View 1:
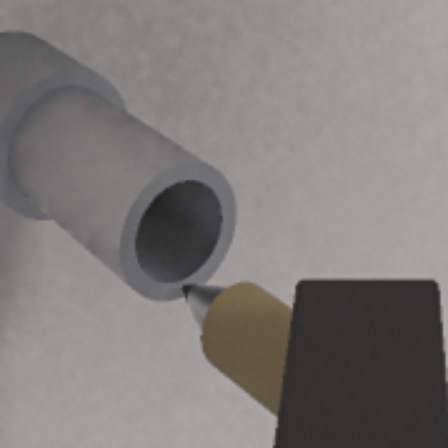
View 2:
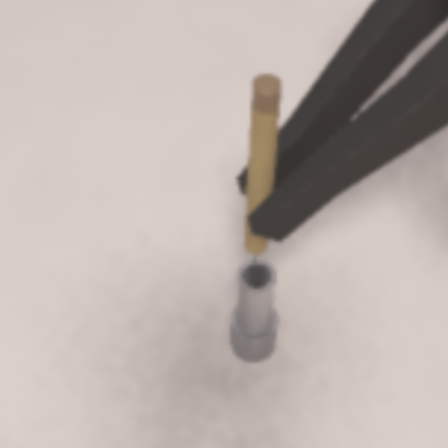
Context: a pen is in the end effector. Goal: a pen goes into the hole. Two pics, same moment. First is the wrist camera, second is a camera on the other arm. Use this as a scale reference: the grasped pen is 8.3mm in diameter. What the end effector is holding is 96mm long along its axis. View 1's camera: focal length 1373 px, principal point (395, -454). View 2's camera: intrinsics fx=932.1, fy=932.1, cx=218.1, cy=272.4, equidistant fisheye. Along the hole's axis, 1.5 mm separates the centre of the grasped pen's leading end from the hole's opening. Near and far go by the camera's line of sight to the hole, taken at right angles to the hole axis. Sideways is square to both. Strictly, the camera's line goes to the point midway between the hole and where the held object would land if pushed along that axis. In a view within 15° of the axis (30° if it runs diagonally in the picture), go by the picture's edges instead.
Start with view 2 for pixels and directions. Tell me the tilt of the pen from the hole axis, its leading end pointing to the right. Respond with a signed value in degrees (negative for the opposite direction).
-1
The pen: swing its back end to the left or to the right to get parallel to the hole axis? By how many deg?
left, 1°
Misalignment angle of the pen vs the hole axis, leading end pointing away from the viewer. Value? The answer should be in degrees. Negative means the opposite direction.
2
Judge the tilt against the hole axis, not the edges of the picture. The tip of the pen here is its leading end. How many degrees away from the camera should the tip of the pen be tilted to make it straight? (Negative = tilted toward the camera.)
-2°
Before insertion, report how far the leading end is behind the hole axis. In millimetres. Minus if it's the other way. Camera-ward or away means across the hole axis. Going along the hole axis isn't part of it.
5.3
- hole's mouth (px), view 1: (179, 231)
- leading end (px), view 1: (185, 287)
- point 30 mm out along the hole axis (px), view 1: (336, 347)
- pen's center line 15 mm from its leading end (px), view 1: (257, 341)
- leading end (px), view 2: (254, 260)
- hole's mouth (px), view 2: (256, 275)
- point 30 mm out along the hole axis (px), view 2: (259, 227)
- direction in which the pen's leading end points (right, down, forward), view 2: [0.00, 0.50, 0.87]
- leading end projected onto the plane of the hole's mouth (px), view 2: (254, 263)
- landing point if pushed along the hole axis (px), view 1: (178, 282)
